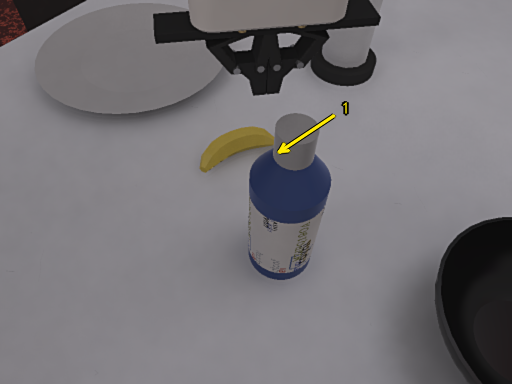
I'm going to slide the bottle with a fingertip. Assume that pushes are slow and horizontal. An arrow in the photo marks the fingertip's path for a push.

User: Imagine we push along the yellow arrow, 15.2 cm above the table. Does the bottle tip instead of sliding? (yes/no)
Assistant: yes
